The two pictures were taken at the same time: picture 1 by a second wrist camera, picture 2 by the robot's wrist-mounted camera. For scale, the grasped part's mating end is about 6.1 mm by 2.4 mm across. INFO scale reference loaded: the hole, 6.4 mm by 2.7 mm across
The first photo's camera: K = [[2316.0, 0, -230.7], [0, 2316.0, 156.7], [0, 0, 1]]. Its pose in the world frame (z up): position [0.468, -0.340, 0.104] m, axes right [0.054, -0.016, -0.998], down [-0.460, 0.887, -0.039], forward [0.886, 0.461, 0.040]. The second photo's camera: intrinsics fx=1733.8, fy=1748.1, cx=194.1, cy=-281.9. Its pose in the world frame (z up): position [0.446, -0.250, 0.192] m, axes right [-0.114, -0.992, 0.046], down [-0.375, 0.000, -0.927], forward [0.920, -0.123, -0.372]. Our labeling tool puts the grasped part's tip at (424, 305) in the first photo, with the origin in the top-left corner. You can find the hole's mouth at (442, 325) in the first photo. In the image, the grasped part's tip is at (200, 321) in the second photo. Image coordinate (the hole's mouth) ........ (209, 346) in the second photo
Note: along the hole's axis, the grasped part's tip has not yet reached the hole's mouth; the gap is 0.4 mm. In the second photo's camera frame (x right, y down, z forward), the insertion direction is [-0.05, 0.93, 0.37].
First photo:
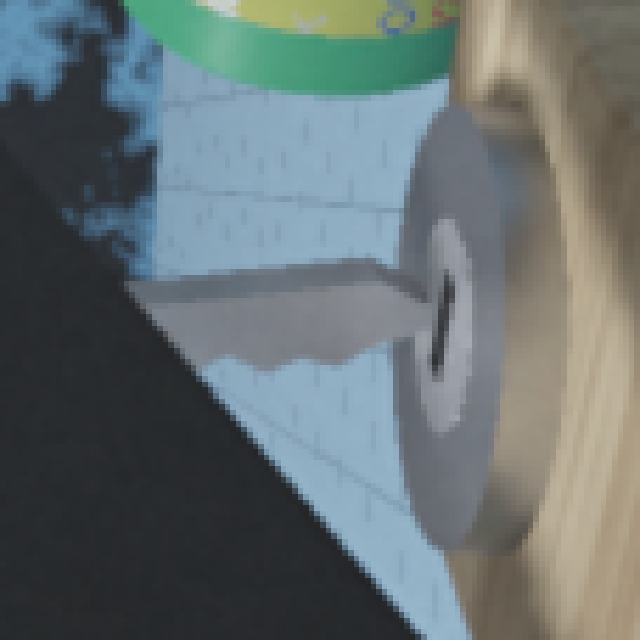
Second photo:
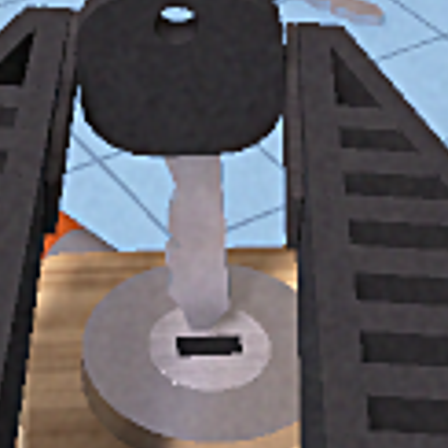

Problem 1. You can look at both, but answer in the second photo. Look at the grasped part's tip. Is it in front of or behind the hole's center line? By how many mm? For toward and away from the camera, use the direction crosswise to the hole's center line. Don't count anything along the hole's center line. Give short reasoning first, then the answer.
The second photo: tip at (200, 321), hole at (209, 346)
The first photo: tip at (424, 305), hole at (442, 325)
Let g be the gap along the axis, d the offset away from the second photo's camera, and s the offset to the right in the second photo
s ≈ -1.0 mm
In the second photo it looks 2.2 mm out along the axis: 0.75 g + 0.66 d = 2.2
In the first photo it looks 1.1 mm out along the axis: 0.97 g + 0.19 d - 0.16 s = 1.1
Solving: g = 0.4 mm, d = 2.9 mm
Final answer: 2.9 mm behind
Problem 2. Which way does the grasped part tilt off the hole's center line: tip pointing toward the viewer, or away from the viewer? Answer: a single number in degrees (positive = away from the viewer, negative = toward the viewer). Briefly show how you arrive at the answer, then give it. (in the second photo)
Tip at (200, 321)
30 mm back along its center line: (182, 85)
If it were straight, that would be at (215, 64)
The difference has a component of 20.4 px toward the viewer
At about 6.08 px/mm, that's 20.4 / 6.08 = 3.4 mm
Its tail end leans asin(3.4 / 30) = 7° that way, so its tip points away from the viewer
Final answer: 7
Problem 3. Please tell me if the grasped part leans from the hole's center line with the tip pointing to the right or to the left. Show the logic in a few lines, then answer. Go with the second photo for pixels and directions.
Tip at (200, 321)
30 mm back along its center line: (182, 85)
If it were straight, that would be at (215, 64)
The difference has a component of 31.3 px to the left
At about 10.75 px/mm, that's 31.3 / 10.75 = 2.9 mm
Its tail end leans asin(2.9 / 30) = 6° that way, so its tip points to the right
Final answer: right
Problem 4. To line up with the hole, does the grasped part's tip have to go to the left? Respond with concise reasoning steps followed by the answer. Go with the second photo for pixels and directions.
Tip at (200, 321), hole at (209, 346)
Gap along the axis ≈ 0.4 mm
Pushed straight in, it lands at (200, 324)
Its miss has a component of 10.2 px to the left
Scale that way ≈ 10.05 px/mm
Offset = 10.2 / 10.05 = 1.0 mm
Final answer: no
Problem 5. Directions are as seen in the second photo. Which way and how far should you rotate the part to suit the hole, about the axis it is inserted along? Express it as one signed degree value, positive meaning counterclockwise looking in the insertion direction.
+8°
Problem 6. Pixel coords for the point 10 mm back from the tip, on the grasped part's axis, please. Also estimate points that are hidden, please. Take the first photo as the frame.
(250, 323)
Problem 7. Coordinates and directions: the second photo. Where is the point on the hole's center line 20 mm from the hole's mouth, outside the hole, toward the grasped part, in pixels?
(219, 176)
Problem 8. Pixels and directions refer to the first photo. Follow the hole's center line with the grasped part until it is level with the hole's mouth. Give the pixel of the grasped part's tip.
(430, 305)
